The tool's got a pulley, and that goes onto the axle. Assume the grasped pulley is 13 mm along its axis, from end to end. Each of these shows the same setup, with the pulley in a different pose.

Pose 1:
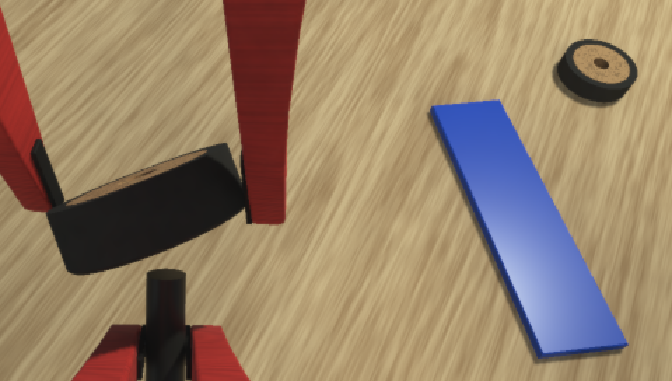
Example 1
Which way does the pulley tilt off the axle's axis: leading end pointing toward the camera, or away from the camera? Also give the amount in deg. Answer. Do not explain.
toward, 4 degrees
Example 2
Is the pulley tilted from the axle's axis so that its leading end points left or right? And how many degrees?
right, 21 degrees
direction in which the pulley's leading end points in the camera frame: [0.35, 0.93, -0.02]
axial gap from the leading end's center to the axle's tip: 7.1 mm

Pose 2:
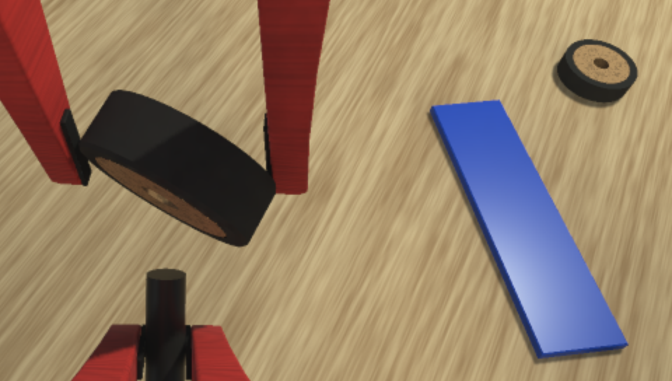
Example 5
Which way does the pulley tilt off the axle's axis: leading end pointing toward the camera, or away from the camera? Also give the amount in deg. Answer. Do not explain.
toward, 18 degrees
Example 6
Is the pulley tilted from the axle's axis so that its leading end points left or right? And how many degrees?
left, 30 degrees
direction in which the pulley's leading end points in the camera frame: [-0.50, 0.83, -0.25]
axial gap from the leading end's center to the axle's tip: 15.3 mm

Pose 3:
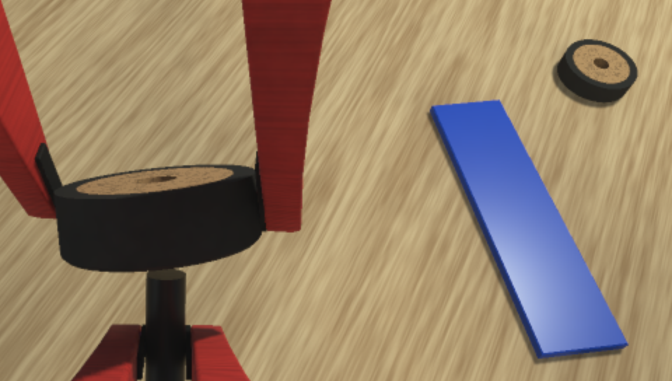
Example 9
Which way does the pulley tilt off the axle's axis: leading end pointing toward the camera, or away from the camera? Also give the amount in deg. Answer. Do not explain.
toward, 1 degree
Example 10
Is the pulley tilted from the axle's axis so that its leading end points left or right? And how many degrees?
right, 6 degrees
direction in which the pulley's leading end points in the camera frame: [0.10, 0.99, 0.03]
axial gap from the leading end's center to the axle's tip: 6.7 mm

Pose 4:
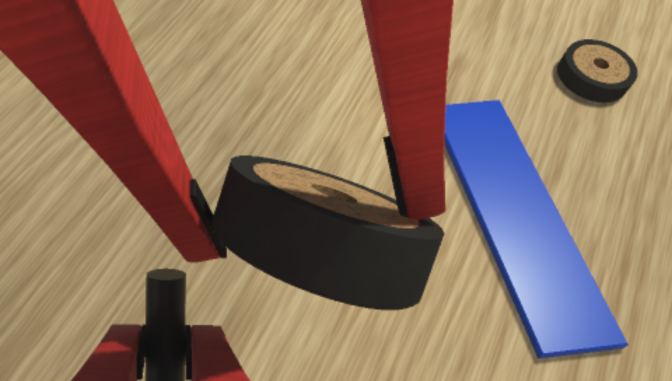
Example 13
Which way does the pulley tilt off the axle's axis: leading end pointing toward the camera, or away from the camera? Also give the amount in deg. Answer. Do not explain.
away, 4 degrees
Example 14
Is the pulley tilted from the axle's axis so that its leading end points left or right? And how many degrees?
left, 16 degrees
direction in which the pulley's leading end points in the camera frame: [-0.29, 0.95, 0.12]
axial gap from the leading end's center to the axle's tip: 6.6 mm

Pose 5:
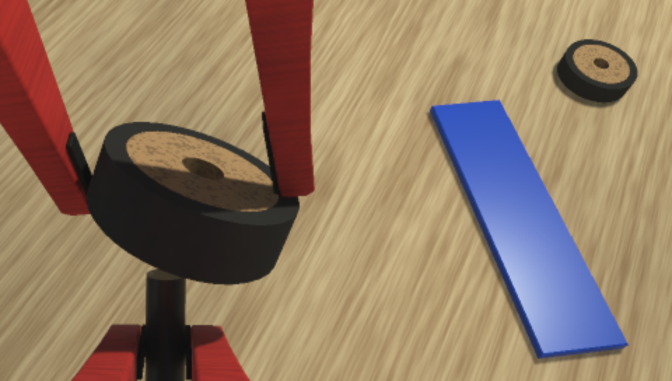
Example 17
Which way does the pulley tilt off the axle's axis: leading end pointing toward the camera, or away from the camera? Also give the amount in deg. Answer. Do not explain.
away, 16 degrees
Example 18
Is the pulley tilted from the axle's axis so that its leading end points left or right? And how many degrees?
left, 18 degrees
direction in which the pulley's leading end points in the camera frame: [-0.32, 0.90, 0.29]
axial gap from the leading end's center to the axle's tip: 10.5 mm

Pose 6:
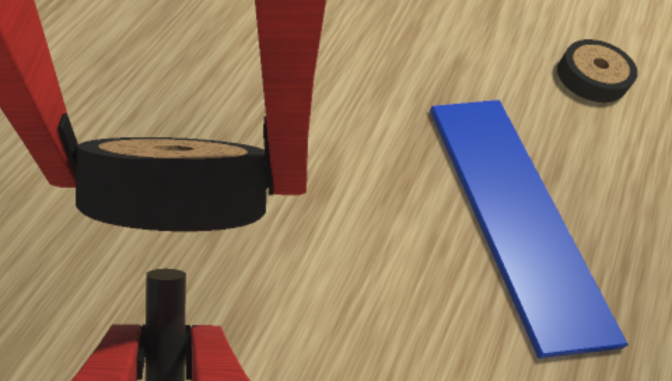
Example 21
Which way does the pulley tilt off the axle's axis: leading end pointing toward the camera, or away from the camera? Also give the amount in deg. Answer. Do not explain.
away, 1 degree
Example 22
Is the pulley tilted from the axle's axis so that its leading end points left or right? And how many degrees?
left, 2 degrees
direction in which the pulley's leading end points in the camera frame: [-0.04, 1.00, 0.06]
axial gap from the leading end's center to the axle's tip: 12.1 mm

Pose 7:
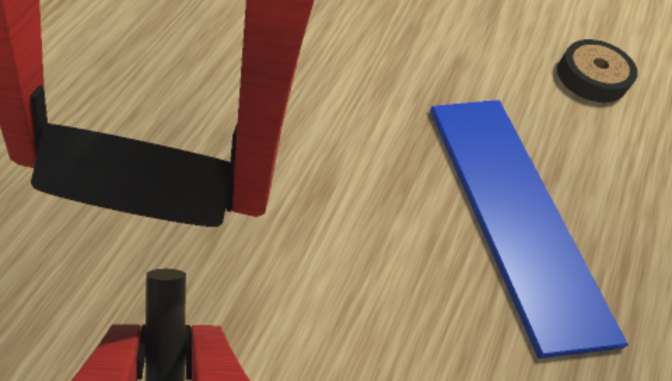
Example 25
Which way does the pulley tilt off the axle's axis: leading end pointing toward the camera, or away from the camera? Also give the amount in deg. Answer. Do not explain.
toward, 8 degrees
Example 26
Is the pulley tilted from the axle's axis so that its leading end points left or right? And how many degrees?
left, 12 degrees
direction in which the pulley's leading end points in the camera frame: [-0.21, 0.97, -0.10]
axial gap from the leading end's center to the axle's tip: 13.4 mm

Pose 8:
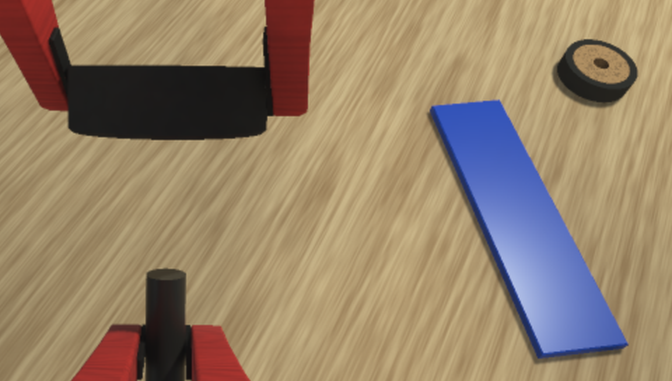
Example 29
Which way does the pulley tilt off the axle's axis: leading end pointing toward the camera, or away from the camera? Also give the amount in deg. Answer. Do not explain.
0 degrees
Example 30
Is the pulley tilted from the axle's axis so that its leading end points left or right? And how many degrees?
0 degrees
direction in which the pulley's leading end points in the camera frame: [-0.01, 1.00, 0.04]
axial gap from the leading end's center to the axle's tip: 28.8 mm
